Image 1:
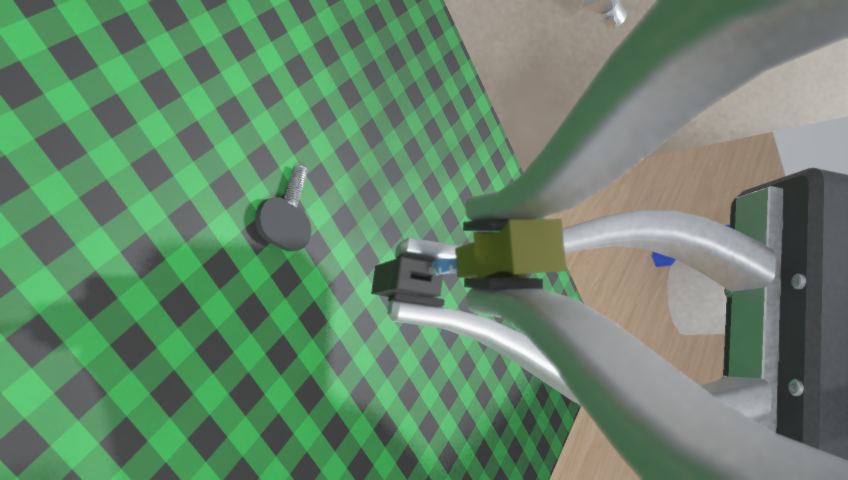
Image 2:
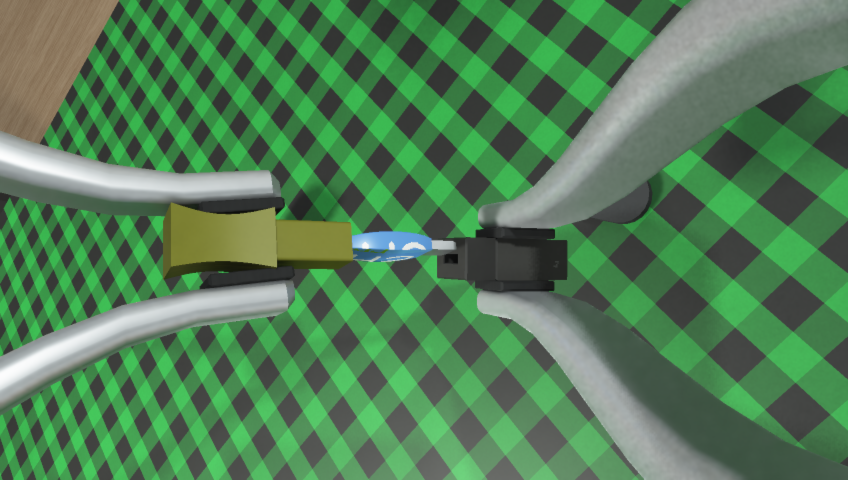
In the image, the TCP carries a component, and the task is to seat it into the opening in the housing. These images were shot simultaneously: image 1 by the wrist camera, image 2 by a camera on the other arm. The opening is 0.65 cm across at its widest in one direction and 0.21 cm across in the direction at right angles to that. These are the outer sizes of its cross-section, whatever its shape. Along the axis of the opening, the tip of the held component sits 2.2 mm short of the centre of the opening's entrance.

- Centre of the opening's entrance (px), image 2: x=450, y=258
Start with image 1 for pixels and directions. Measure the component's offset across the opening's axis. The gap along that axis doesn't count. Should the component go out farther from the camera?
No
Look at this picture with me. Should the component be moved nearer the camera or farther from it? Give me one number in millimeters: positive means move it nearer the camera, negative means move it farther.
+5 mm
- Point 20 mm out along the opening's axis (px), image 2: x=367, y=257
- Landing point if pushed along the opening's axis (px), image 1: x=435, y=271
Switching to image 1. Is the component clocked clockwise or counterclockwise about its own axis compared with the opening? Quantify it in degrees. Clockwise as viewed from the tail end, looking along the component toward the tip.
12 degrees counterclockwise
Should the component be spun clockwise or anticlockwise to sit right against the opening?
clockwise
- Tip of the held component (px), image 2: x=450, y=248
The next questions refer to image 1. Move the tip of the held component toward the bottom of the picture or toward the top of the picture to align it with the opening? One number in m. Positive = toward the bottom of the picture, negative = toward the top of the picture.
0.000
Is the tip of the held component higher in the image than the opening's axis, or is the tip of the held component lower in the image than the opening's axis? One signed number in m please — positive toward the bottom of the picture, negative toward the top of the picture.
0.000
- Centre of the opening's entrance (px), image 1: x=421, y=276
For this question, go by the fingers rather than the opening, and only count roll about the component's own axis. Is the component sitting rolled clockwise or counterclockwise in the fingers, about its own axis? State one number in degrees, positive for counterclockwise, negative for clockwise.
1
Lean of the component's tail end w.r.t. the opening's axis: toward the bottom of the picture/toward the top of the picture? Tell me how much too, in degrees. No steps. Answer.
0 degrees
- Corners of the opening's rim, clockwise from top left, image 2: x=443, y=253, x=457, y=253, x=457, y=263, x=443, y=263
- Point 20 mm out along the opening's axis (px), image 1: x=447, y=270
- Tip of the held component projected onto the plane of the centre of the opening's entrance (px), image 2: x=459, y=248
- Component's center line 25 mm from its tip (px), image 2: x=342, y=246
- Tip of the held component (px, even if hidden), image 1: x=437, y=270
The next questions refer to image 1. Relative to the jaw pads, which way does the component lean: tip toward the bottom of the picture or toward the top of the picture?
Down
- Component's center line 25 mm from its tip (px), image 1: x=473, y=261
